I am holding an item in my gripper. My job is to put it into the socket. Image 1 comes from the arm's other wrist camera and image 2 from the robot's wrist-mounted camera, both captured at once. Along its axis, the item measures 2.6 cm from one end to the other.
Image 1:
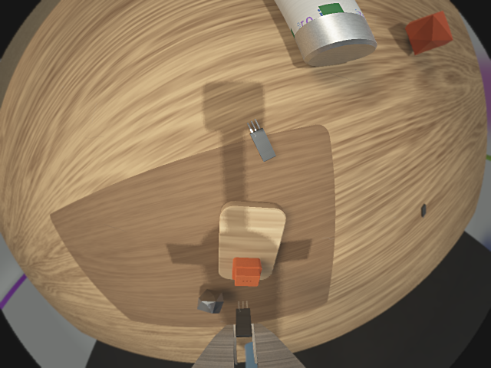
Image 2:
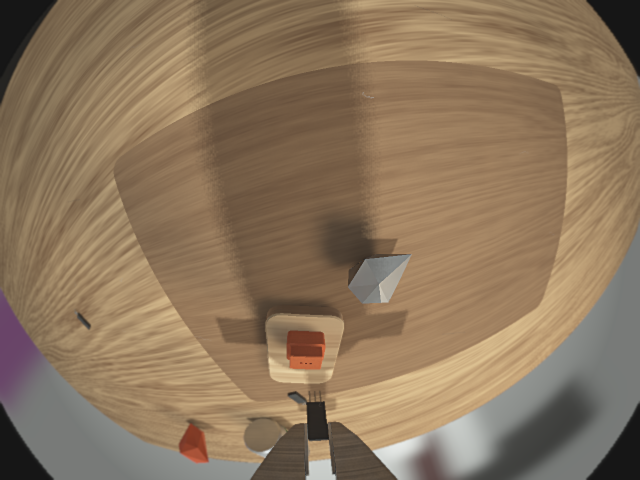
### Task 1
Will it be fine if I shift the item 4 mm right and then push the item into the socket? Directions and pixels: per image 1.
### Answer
Not yet. Tilt the item's rear end 3.2° to the far side, pivoting on its tip. Twist it 6.5° clockwise, as seen from its rear end. Then make that move, and guide it straight in.
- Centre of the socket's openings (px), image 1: (247, 281)
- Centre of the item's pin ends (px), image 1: (242, 301)
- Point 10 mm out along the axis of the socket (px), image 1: (248, 292)
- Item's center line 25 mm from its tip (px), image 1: (243, 334)
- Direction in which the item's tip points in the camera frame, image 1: [-0.03, -0.27, 0.96]
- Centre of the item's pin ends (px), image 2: (314, 391)
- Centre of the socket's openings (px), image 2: (305, 363)
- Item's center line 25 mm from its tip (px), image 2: (318, 437)
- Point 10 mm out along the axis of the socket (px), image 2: (306, 378)
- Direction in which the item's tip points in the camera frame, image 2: [-0.08, -0.43, 0.90]
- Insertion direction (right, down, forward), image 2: [-0.06, -0.38, 0.92]
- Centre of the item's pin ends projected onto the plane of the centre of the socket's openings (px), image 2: (313, 363)
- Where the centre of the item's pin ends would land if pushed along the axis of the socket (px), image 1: (241, 281)

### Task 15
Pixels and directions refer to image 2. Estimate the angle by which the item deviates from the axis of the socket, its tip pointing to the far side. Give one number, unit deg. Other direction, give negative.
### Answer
-3.1

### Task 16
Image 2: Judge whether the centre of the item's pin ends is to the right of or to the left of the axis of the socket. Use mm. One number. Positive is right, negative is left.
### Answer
4

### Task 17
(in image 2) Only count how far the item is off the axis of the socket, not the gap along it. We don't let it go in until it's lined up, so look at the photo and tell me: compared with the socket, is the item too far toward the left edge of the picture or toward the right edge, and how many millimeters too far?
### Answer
Toward the right edge, 4 mm
